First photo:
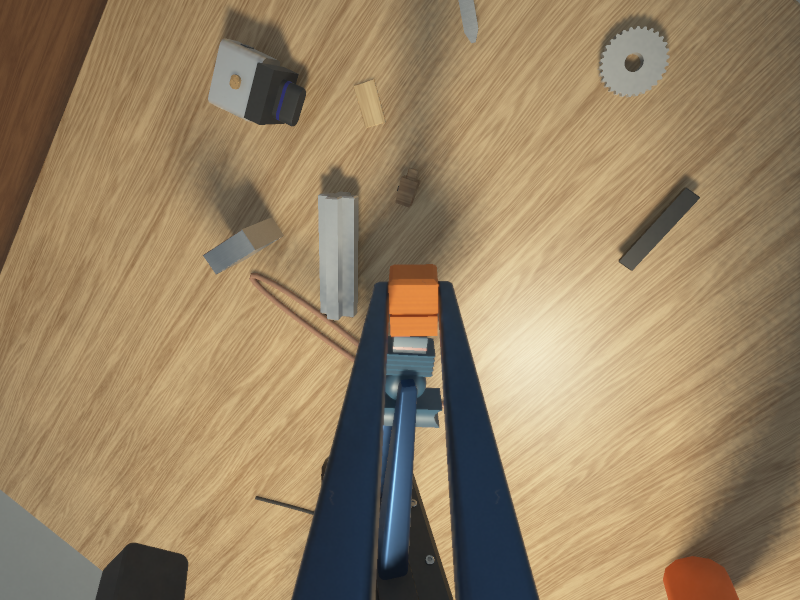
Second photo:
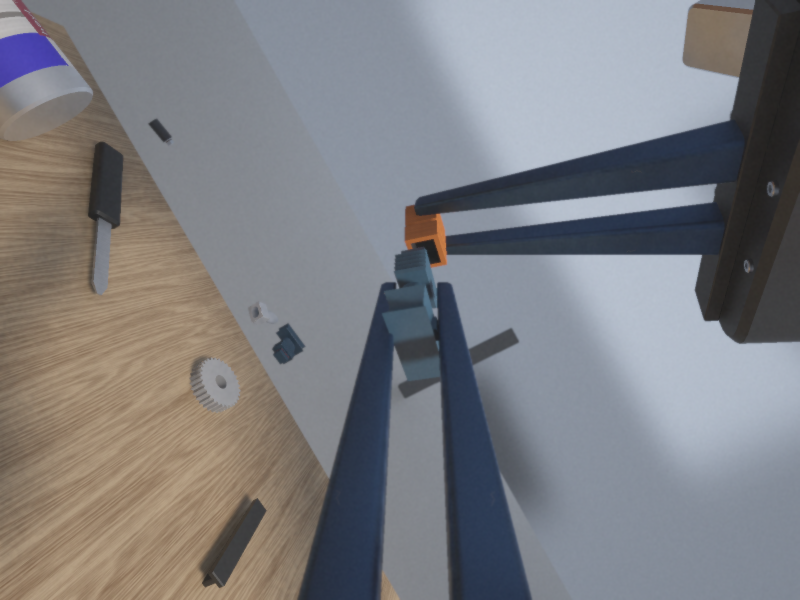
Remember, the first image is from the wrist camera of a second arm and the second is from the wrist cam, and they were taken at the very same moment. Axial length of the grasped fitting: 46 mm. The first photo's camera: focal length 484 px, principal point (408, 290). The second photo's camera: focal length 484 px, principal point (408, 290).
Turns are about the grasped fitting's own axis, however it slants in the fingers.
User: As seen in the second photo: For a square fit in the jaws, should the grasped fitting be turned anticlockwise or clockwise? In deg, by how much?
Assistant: 13 degrees clockwise
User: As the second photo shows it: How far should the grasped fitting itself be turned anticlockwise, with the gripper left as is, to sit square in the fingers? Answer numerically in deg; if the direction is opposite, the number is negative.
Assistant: -13
